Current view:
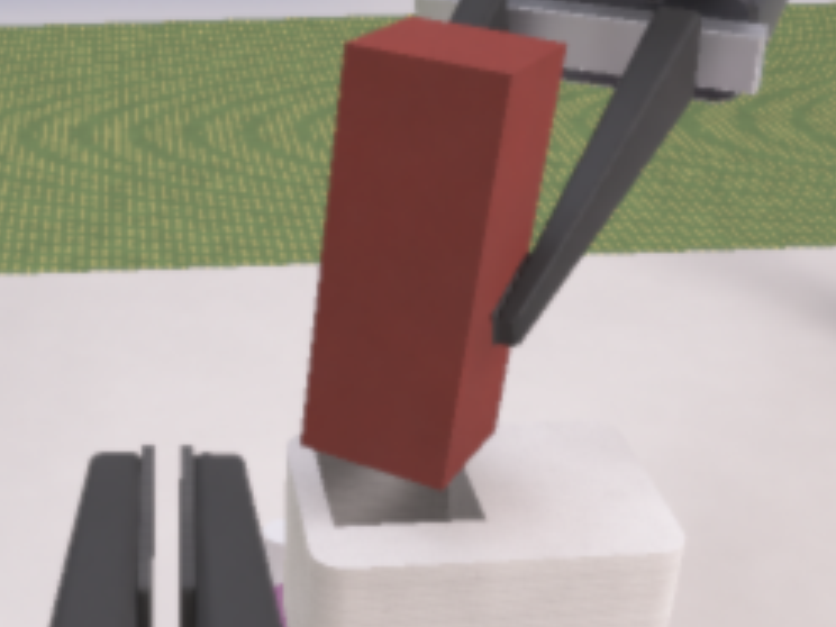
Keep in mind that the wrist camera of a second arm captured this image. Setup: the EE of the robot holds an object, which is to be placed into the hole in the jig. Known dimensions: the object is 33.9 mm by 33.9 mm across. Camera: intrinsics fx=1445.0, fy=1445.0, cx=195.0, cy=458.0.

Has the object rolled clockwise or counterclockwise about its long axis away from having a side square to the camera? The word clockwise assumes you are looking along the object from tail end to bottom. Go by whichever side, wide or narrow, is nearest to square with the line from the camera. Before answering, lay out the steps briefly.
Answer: Across its bottom, its midline runs from (331, 417) to (469, 460)
Square to the camera, that would run from (325, 427) to (474, 449)
So it's rolled about 19° clockwise
Answer: clockwise
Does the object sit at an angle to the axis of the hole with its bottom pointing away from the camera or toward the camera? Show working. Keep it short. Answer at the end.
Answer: If it were straight, the object would be seen about 60° from end-on
It's seen about 63° from end-on
Its tail end leans 63 - 60 = 3° away from the camera, so its bottom points toward the camera
Answer: toward
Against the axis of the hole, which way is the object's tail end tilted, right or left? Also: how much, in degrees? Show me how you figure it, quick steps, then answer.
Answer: Bottom at (399, 438)
50 mm back along its center line: (430, 228)
If it were straight, that would be at (413, 232)
The difference has a component of 17.0 px right
At about 4.82 px/mm, that's 17.0 / 4.82 = 3.5 mm
Its tail end leans asin(3.5 / 50) = 4° that way, so its bottom points left
Answer: right, 4°
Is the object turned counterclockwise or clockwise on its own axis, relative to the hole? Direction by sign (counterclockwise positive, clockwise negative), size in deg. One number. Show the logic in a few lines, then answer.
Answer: Across its bottom, its midline runs from (331, 417) to (469, 460)
Matched to the hole, that would run from (325, 436) to (472, 440)
So it's rolled about 34° clockwise
Answer: -34
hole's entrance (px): (396, 482)
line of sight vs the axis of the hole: 58°
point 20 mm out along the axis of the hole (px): (401, 407)
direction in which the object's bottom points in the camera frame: [-0.06, 0.87, 0.48]
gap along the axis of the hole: 11.8 mm
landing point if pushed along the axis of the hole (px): (396, 482)
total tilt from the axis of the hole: 5°
